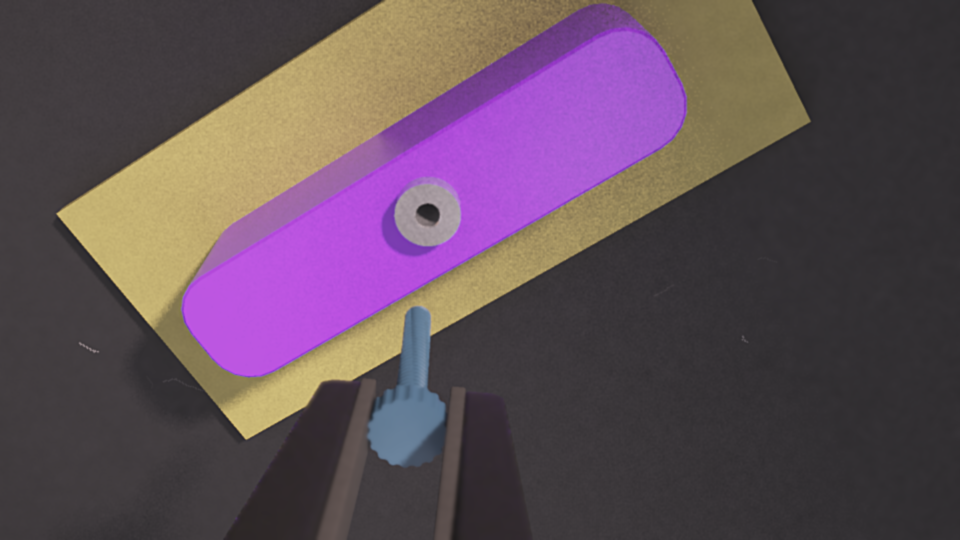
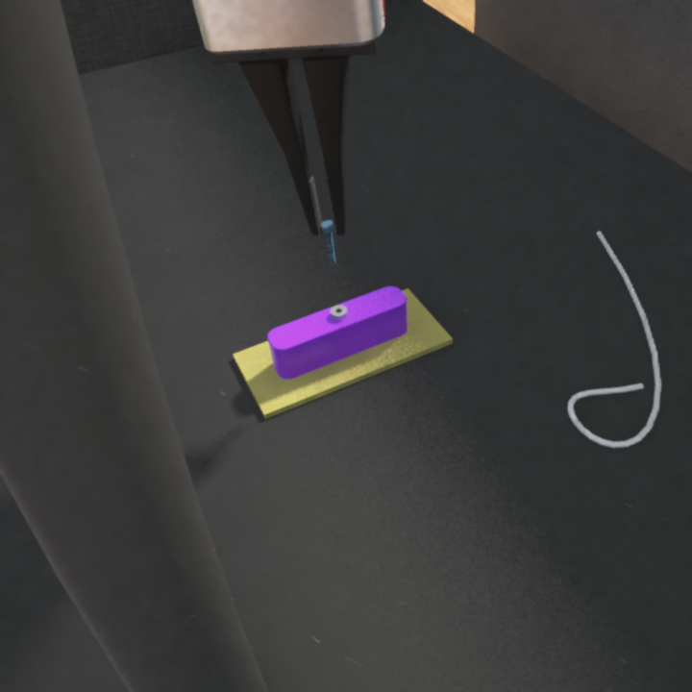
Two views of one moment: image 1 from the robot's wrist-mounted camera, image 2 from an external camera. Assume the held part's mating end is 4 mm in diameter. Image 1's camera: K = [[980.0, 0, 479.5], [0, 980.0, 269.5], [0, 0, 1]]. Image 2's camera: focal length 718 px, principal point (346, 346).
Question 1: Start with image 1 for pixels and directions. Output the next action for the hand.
It's lined up and straight, so push it straight in.
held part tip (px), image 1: (418, 316)
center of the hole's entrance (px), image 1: (427, 215)
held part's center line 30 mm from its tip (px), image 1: (408, 425)
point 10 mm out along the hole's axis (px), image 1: (426, 234)
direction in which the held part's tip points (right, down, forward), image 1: [-0.02, -0.39, 0.92]
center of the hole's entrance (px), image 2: (338, 310)
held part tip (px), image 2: (332, 262)
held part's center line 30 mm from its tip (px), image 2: (328, 226)
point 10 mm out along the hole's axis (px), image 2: (337, 300)
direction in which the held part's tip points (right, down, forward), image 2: [0.09, 0.72, 0.69]
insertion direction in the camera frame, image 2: [0.09, 0.72, 0.69]
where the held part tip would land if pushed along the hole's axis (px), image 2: (338, 310)
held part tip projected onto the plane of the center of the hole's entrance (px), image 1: (427, 214)
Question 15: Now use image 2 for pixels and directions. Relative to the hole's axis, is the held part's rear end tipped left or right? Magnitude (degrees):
0 degrees
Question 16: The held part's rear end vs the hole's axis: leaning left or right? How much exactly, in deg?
0 degrees
